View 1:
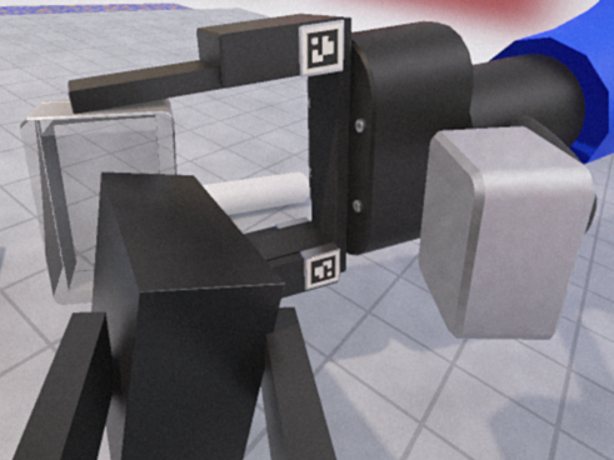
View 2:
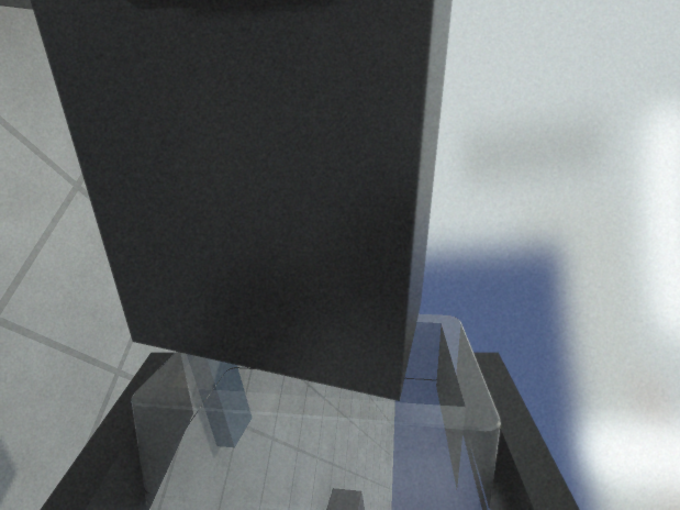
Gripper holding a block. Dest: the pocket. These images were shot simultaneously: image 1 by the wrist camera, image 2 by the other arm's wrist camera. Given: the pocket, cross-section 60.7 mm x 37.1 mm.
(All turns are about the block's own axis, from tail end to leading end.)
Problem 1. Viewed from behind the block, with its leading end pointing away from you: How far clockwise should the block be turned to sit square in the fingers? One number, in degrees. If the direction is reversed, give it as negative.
-10
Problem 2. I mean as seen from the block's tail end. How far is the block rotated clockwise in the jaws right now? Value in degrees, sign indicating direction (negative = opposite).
10
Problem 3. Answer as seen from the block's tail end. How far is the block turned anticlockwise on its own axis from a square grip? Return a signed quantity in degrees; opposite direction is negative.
-10
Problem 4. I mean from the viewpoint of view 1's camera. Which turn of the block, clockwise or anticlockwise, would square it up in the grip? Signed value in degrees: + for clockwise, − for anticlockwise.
-10
